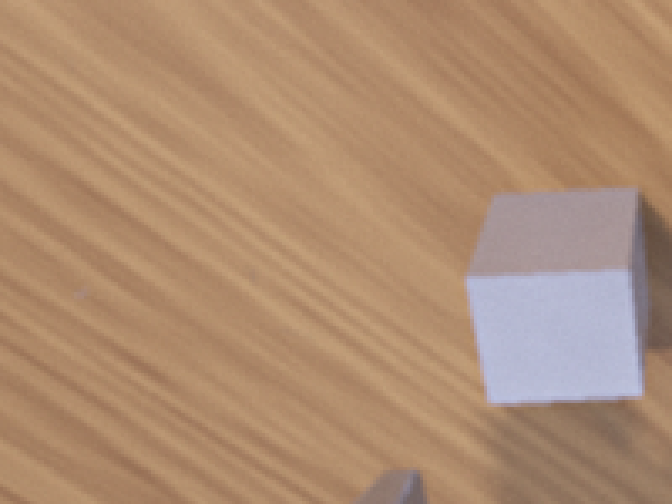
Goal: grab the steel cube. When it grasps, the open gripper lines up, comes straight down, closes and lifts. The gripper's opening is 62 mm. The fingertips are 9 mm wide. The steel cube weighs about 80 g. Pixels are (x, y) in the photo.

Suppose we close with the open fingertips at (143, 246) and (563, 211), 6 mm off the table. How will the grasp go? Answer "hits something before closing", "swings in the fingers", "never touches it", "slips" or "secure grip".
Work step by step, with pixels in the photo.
Way in: a finger hits the steel cube at (558, 293).
Answer: hits something before closing
